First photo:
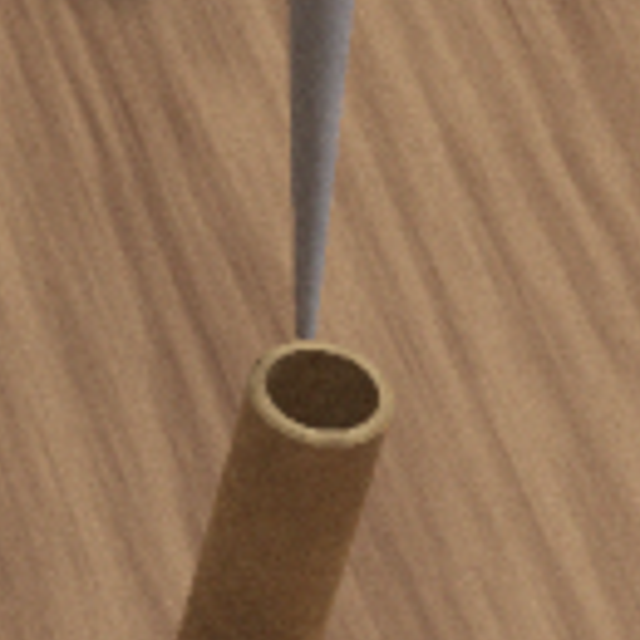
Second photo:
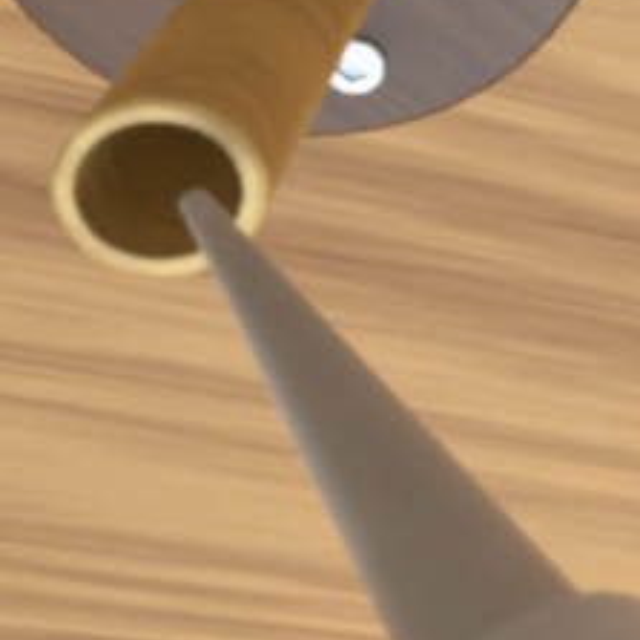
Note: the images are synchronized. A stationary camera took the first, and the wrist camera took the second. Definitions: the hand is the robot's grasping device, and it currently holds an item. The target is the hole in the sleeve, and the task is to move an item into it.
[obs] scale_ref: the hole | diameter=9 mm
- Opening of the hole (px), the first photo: (322, 390)
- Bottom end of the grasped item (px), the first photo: (305, 336)
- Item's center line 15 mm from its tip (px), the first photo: (313, 152)
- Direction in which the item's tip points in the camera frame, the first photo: [0.04, 0.93, 0.37]
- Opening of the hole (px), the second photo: (159, 191)
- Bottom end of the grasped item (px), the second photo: (195, 201)
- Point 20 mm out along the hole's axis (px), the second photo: (65, 334)
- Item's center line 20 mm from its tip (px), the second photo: (306, 363)
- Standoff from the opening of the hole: 3.7 mm
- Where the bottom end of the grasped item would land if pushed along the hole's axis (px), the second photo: (208, 178)
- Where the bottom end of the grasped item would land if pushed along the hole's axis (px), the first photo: (295, 370)
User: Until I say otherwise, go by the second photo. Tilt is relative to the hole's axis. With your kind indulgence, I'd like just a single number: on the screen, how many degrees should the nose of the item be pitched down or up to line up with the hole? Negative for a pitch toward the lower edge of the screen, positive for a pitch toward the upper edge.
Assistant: -8.7°
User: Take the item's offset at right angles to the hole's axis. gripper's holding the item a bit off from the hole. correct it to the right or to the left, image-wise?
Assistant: to the left
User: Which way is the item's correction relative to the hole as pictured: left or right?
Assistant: Left
